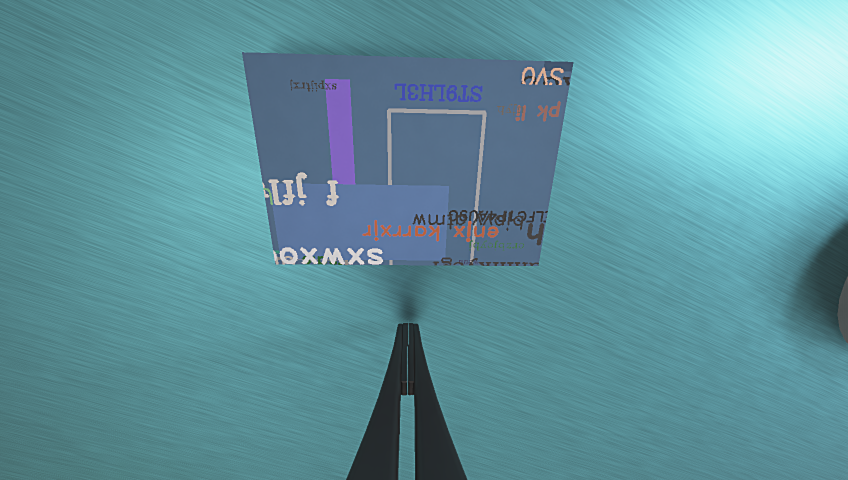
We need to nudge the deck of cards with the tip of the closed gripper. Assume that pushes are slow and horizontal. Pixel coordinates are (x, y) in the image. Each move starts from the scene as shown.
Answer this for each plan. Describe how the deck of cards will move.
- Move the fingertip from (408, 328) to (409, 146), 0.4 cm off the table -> It slides along with almost no turn.
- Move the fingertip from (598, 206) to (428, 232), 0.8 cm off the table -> It slides, and turns clockwise by about 25° (seen from above).
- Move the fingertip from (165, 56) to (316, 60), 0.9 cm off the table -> It slides, and turns clockwise by about 15° (seen from above).
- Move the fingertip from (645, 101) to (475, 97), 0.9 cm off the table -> It slides, and turns counterclockwise by about 15° (seen from above).
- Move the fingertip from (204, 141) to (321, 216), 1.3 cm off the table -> It slides, and turns counterclockwise by about 15° (seen from above).
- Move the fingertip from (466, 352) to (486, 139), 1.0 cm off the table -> It slides, and turns counterclockwise by about 35° (seen from above).
